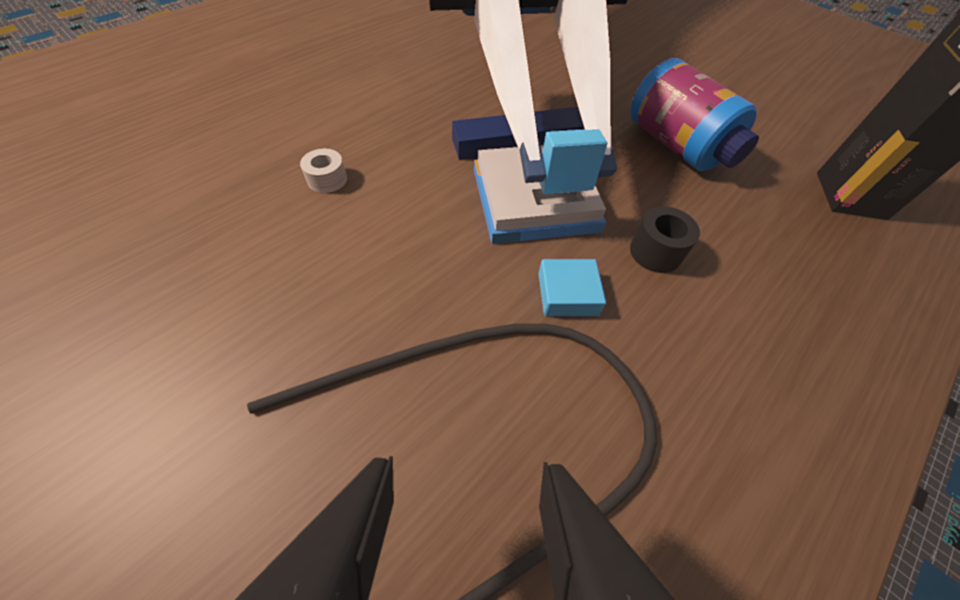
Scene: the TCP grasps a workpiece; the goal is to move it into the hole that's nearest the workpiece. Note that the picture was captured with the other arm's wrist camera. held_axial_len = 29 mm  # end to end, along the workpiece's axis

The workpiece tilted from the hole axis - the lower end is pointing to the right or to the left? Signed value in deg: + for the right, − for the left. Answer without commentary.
+1
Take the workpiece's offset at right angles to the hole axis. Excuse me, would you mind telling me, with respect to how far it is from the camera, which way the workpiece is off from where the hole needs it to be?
Too near the camera
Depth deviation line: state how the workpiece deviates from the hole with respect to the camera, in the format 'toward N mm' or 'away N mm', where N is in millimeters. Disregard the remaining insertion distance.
toward 5.6 mm
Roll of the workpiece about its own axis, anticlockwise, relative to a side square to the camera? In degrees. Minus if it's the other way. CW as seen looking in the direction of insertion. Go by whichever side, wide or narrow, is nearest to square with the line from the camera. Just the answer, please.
+25
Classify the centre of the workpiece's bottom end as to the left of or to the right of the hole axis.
right
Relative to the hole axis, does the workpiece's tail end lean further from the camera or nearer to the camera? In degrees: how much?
4° further
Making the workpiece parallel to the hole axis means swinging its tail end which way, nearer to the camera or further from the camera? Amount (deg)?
4° nearer
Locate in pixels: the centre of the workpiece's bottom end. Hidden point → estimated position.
(565, 185)
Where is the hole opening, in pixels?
(558, 195)
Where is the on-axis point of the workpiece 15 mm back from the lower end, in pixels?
(571, 161)
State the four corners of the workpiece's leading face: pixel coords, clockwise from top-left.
(539, 181), (585, 177), (592, 190), (544, 194)
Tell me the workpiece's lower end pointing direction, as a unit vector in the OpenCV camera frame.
[-0.03, 0.61, 0.80]
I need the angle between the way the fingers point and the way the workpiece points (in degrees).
65
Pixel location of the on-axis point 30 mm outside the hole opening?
(569, 150)
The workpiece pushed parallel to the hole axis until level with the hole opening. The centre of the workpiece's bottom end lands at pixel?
(561, 202)
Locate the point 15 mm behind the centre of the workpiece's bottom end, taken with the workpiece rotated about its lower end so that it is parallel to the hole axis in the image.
(571, 163)
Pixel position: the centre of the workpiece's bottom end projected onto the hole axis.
(562, 178)
